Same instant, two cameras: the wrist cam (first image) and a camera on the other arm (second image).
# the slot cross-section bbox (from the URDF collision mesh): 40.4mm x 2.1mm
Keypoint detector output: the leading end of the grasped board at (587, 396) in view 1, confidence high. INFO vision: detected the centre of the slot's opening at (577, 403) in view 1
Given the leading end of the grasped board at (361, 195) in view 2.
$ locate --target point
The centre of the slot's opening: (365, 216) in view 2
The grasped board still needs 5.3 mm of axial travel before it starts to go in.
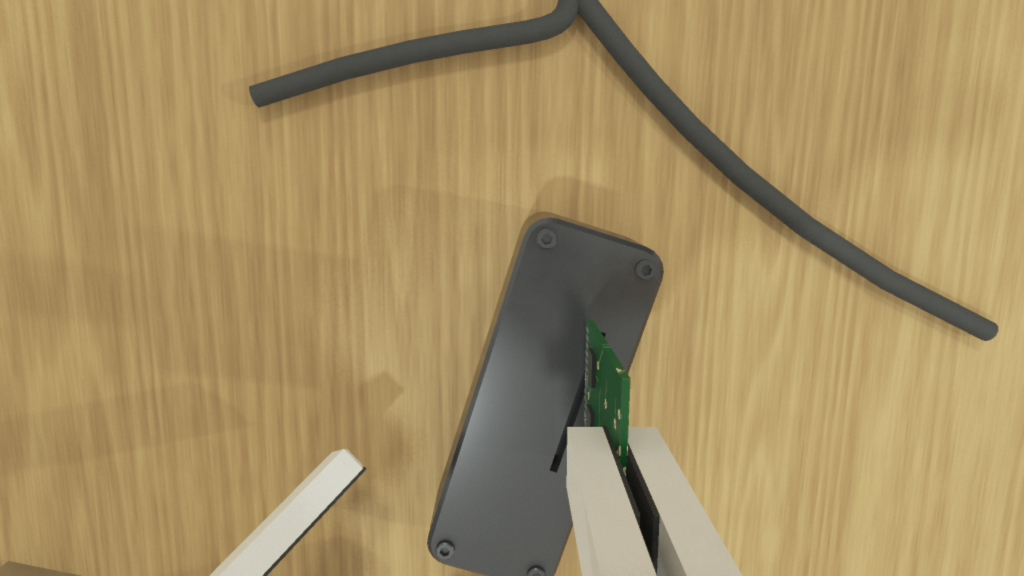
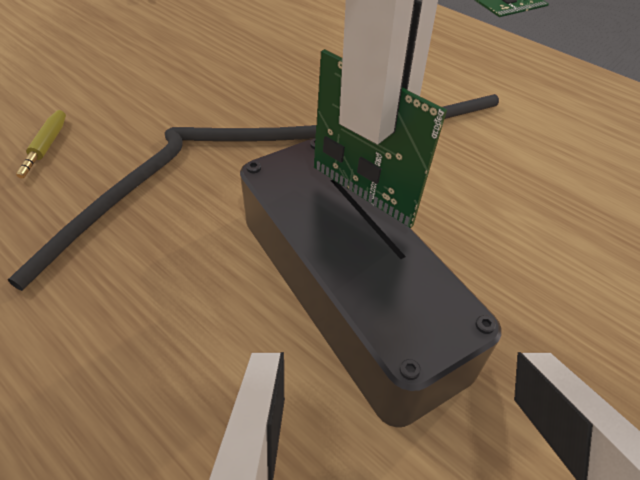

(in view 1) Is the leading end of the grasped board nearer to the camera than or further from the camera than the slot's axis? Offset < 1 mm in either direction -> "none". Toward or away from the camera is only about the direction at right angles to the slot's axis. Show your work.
View 1: leading end at (587, 396), slot at (577, 403)
View 2: leading end at (361, 195), slot at (365, 216)
Let g be the gap along the axis, d the offset away from view 1's camera, and s the offset to the right in view 1
s ≈ 3.2 mm
In view 1 it looks -1.0 mm out along the axis: 0.37 g + 0.93 d - 0.02 s = -1.0
In view 2 it looks 6.4 mm out along the axis: 0.69 g - 0.16 d + 0.7 s = 6.4
Solving: g = 5.3 mm, d = -3.1 mm
So: Nearer
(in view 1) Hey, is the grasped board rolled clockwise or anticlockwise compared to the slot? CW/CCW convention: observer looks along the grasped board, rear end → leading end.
Anticlockwise
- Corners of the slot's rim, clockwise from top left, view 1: (598, 331), (606, 333), (556, 472), (549, 470)
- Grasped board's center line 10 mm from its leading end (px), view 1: (594, 411)
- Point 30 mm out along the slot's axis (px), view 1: (592, 454)
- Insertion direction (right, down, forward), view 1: [-0.01, -0.18, 0.98]
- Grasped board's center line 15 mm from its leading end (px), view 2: (367, 159)
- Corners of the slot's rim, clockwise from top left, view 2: (330, 180), (335, 178), (406, 256), (400, 259)
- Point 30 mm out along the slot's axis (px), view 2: (375, 143)
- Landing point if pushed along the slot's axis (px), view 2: (359, 207)
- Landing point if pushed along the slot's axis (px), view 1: (584, 388)
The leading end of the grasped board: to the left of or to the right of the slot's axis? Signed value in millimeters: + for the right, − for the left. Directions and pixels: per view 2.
-2.3
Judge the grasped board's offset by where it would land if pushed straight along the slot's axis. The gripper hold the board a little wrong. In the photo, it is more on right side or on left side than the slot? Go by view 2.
Left side
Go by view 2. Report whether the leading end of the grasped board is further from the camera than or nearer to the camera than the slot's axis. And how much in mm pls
3.8 mm further
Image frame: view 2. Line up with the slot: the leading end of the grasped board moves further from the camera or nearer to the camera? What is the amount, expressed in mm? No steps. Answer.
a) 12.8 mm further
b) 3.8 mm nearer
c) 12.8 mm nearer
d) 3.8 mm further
b
